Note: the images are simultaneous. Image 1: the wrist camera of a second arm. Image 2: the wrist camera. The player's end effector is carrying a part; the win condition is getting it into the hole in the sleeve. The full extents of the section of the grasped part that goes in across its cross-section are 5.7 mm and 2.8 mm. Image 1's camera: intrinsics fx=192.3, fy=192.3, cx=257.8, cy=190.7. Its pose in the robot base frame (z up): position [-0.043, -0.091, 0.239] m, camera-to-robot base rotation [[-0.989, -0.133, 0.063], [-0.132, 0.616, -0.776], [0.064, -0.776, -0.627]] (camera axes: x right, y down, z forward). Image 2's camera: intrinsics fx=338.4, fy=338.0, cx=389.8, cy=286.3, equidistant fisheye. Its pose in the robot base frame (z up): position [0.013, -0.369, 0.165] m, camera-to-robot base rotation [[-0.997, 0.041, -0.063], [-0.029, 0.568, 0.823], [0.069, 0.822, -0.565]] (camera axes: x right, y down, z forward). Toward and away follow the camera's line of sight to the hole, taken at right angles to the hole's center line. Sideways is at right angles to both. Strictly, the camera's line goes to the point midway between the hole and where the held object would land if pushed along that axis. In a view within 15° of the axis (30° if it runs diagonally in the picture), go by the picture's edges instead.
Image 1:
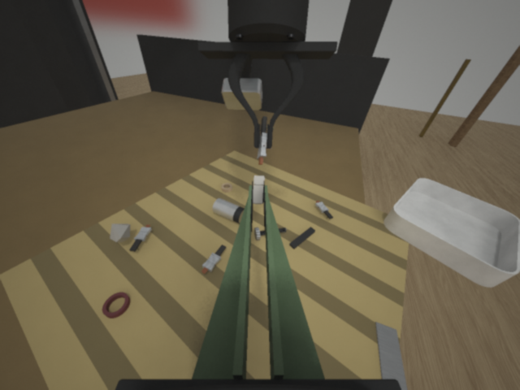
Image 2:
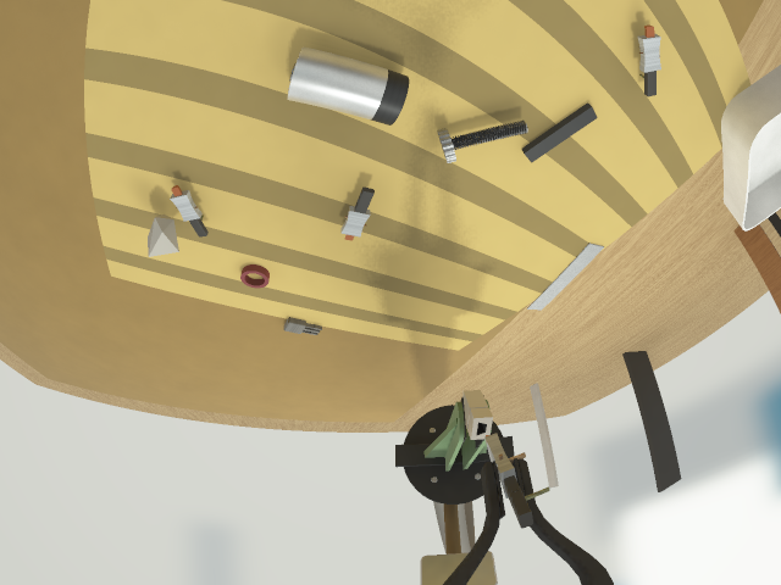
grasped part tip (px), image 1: (260, 164)
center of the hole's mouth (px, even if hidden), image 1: (259, 176)
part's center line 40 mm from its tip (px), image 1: (264, 122)
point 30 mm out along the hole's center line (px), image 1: (261, 143)
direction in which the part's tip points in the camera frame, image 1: [-0.08, 0.99, -0.11]
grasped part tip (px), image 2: (489, 438)
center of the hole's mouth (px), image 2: (481, 428)
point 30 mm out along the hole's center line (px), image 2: (500, 477)
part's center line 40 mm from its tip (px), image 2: (522, 511)
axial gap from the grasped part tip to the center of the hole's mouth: 11.6 mm
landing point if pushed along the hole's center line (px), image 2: (482, 421)
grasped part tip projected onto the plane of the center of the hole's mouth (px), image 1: (259, 177)
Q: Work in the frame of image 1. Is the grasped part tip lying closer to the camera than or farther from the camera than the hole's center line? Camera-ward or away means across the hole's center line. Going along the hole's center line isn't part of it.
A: farther
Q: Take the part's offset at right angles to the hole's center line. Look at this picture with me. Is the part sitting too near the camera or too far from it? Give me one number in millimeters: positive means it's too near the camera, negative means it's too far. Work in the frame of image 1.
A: -3.7 mm
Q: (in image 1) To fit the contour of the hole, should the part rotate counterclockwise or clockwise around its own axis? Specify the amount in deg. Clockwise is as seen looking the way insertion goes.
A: Unclear from this view: somewhere between 35° clockwise and 7° clockwise. A closer look or another angle would help.
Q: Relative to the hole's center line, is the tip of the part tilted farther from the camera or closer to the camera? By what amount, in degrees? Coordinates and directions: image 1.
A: closer, 3°
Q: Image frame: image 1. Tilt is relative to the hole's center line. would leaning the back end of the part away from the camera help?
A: no
